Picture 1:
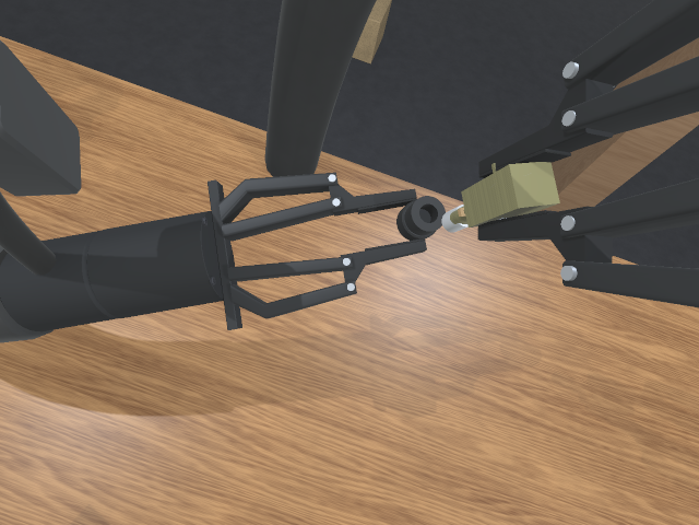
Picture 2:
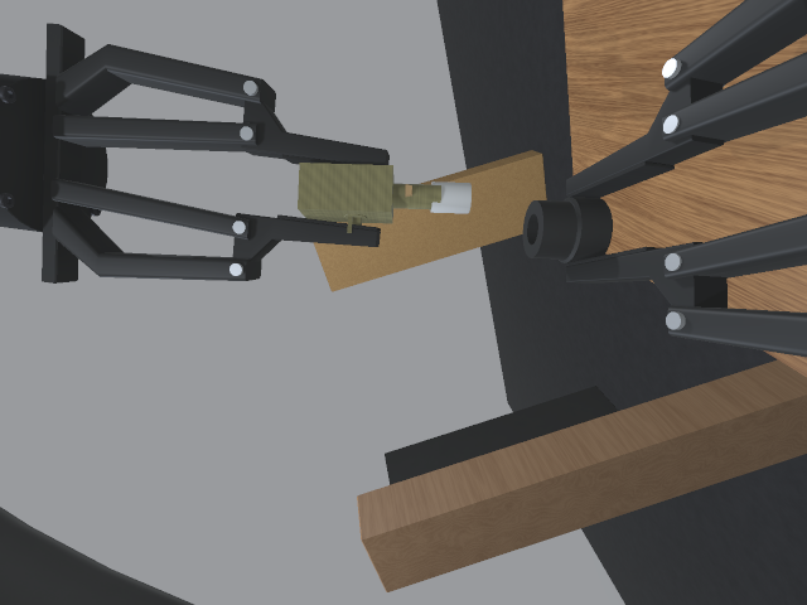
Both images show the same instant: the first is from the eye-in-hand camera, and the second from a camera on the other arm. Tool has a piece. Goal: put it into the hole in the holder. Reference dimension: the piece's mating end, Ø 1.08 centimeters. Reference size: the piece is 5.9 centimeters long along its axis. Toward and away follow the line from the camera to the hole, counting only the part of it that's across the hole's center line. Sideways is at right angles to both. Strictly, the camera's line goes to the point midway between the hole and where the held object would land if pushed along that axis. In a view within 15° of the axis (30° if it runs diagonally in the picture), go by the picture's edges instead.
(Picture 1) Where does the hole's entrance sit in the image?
(428, 213)
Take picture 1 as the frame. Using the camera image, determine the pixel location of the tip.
(451, 222)
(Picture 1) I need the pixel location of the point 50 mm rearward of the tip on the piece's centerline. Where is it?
(517, 192)
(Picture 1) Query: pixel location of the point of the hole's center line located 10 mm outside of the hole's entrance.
(435, 208)
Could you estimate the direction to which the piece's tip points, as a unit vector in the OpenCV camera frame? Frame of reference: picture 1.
[-0.25, 0.13, 0.96]
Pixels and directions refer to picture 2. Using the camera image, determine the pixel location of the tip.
(469, 198)
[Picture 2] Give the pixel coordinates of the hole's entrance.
(532, 229)
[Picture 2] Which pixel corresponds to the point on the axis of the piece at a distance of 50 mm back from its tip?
(330, 194)
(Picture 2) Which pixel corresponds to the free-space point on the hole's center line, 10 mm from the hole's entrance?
(505, 228)
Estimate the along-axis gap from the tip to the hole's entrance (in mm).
23 mm
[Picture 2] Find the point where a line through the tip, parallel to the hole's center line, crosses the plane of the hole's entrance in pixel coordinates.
(531, 200)
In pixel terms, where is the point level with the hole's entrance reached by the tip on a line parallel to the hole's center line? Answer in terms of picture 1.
(433, 231)
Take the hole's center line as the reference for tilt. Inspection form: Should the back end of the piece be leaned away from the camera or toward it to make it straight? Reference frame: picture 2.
The back end should be leaned 4° toward the camera.
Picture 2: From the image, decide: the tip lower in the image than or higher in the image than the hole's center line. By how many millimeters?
Higher, 10 mm
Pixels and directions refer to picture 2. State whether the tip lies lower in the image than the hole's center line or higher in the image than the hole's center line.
Higher
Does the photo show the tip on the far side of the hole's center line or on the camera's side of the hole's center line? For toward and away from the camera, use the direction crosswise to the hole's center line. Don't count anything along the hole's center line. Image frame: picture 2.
Far side
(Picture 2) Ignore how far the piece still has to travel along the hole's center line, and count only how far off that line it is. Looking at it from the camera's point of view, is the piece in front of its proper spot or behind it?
behind
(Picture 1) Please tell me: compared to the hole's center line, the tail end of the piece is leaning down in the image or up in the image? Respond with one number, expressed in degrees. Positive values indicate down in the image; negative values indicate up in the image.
2
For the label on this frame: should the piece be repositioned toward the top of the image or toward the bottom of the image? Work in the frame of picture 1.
Top
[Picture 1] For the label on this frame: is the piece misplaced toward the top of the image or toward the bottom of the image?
Bottom
